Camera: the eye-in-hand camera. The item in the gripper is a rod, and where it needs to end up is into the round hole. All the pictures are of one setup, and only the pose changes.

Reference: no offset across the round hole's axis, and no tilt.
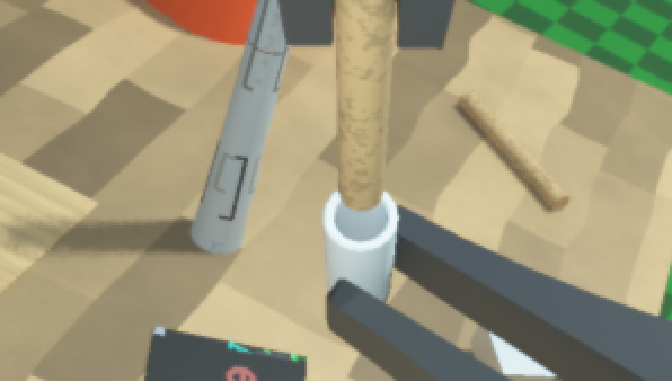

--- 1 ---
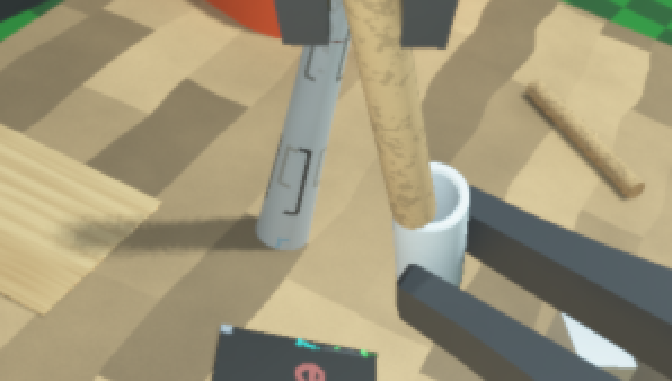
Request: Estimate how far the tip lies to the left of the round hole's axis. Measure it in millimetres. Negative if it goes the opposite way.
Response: +2.6

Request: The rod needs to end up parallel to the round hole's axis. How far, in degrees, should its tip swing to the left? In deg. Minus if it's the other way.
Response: +5

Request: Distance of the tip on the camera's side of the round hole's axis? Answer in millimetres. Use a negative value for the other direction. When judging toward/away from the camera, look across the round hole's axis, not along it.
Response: +3.1

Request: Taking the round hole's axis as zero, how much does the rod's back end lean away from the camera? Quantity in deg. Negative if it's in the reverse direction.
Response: +4

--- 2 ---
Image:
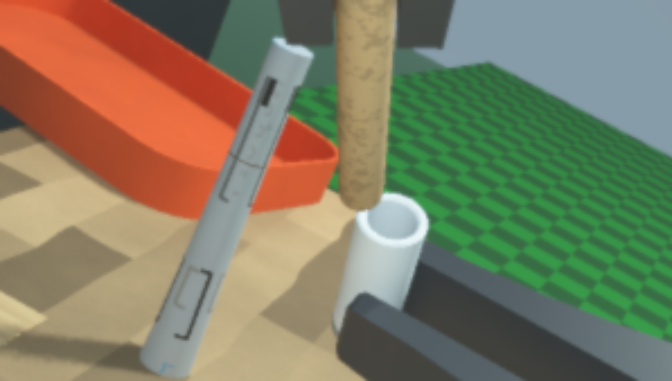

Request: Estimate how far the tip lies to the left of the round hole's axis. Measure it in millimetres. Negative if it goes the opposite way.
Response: +6.5

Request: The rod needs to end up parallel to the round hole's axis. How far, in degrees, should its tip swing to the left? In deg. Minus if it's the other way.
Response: +5

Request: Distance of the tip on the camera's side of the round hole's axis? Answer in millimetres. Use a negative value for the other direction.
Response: +8.1

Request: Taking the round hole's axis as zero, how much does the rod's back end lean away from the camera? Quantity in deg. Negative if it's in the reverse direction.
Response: -19

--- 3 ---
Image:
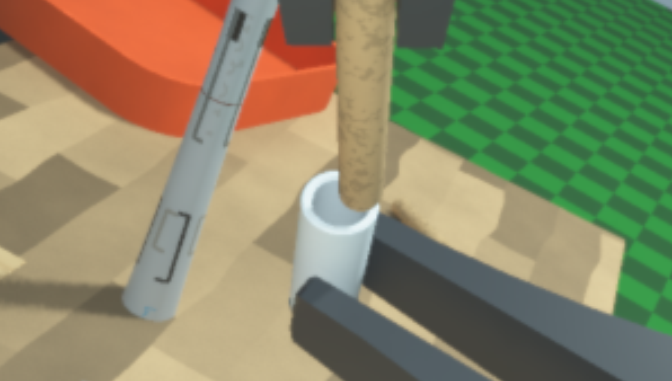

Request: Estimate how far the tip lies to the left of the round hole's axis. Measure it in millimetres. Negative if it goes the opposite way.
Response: -3.2

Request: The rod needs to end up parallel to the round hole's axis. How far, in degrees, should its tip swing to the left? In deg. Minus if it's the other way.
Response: +5

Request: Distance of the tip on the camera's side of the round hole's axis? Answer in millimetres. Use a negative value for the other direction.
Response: -1.7

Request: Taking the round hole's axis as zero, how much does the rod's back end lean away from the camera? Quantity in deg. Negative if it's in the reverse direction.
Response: -11

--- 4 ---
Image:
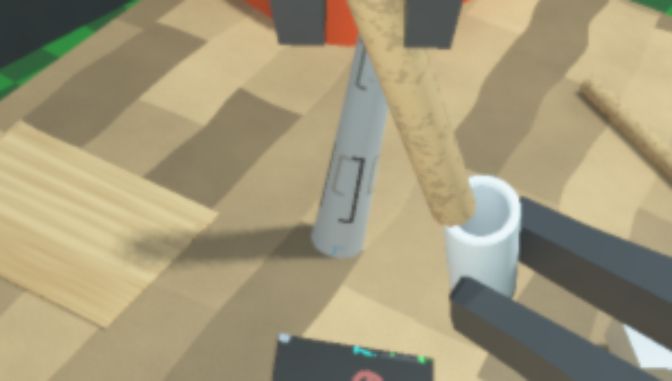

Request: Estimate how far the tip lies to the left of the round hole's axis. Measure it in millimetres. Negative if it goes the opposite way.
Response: +4.5

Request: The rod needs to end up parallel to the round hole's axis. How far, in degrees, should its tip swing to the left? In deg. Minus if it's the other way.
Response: +8

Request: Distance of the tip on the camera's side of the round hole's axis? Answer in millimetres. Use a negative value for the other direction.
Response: +1.4

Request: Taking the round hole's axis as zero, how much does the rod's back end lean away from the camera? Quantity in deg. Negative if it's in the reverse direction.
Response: +4

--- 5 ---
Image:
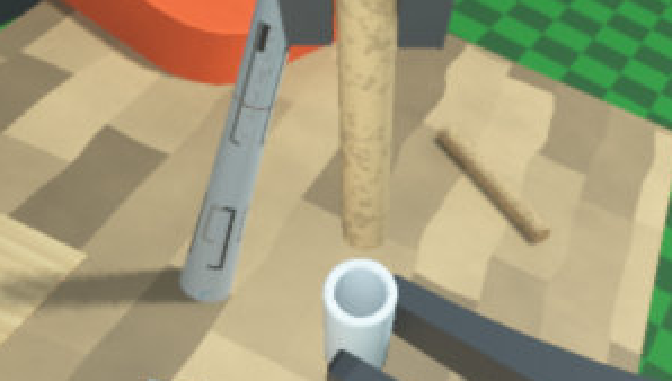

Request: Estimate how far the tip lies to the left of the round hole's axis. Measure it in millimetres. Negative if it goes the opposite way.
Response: -0.2

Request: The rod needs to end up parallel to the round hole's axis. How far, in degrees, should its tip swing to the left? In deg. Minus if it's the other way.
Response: +2

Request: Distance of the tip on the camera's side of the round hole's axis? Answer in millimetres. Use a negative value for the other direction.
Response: -3.6

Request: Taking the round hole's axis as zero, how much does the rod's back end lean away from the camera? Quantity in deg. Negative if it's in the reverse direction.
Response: +8

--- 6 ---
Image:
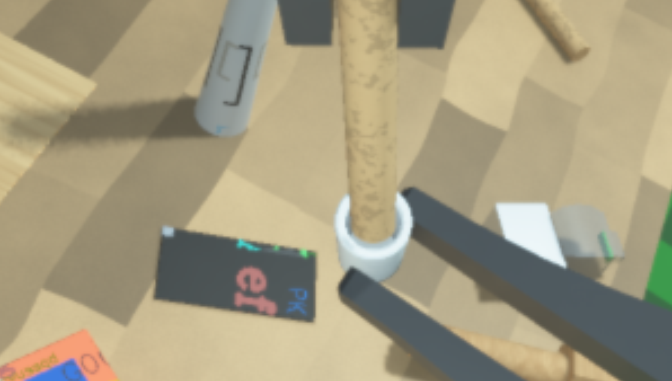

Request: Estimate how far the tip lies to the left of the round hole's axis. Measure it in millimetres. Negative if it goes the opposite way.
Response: +0.1

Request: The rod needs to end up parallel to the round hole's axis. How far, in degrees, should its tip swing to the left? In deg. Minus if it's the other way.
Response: +2

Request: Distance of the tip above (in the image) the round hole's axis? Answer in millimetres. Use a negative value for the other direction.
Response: -1.4

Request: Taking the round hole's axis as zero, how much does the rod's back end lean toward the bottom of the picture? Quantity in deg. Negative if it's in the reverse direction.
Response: -21
